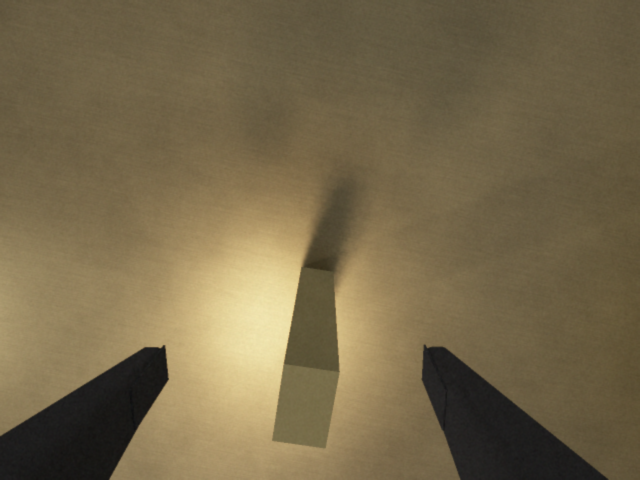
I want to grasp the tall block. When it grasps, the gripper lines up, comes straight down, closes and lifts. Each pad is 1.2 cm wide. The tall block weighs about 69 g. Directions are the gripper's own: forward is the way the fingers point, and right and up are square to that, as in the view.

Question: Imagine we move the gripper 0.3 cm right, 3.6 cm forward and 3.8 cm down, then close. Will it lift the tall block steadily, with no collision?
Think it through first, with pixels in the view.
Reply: Open fingertips: (213, 399) and (406, 399)
Their height above the table: 9.5 cm
Way in: clear.
The fingers overlap it by 2.1 cm from their tips.
Width at the pads: 2.1 cm
Once gripped, the pads press on it head-on.
Weight: about 69 g
Center of mass: (310, 335), 1.2 cm horizontally from the middle of where it's gripped
The pads can hold that.
Answer: Yes

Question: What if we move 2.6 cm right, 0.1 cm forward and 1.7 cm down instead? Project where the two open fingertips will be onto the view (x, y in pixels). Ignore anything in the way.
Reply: (250, 406) and (497, 406)

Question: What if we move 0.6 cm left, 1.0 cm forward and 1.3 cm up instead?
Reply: (157, 312) and (399, 312)
